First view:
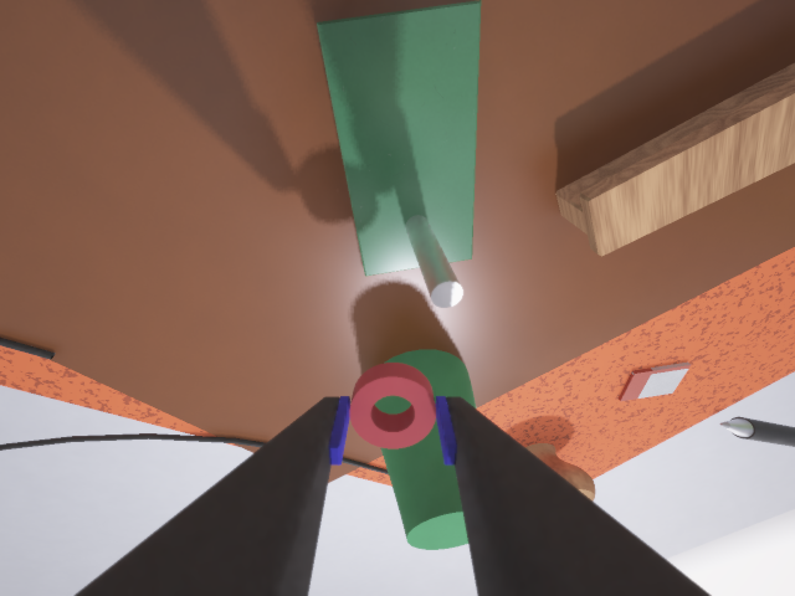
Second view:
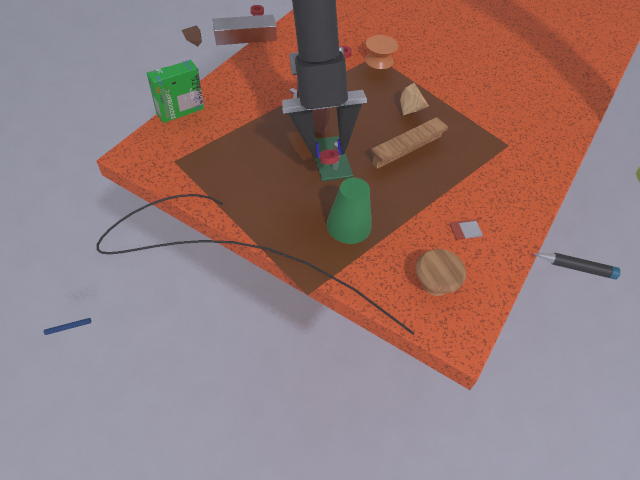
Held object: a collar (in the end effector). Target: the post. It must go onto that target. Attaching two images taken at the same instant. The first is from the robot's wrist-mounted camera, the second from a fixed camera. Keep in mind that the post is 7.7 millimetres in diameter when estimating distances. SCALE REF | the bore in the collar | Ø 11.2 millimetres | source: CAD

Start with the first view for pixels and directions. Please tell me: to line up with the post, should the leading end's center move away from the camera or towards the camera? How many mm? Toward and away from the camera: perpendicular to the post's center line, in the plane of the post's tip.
towards, 25.8 mm
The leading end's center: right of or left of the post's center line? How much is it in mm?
left, 19.6 mm
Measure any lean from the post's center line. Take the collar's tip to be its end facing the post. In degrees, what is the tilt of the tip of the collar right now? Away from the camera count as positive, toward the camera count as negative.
+18°
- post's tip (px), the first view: (447, 295)
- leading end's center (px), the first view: (392, 397)
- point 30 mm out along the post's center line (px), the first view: (492, 400)
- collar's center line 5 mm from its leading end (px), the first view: (392, 408)
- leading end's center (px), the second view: (329, 159)
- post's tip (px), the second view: (337, 144)
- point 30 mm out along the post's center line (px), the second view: (339, 124)
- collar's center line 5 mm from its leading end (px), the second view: (329, 155)
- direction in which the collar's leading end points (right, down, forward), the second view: [0.10, 0.79, 0.60]
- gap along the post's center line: 4.9 mm
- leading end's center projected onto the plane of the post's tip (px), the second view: (329, 162)
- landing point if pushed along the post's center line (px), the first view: (390, 382)
